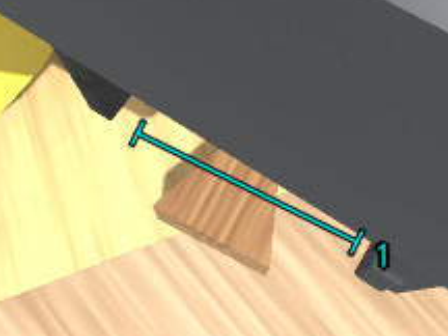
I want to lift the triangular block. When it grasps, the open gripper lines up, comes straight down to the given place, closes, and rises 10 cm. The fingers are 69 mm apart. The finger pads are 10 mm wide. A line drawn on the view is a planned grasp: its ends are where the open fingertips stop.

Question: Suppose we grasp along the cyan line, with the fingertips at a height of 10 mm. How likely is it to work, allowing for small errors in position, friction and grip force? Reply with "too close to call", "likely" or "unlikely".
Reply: likely
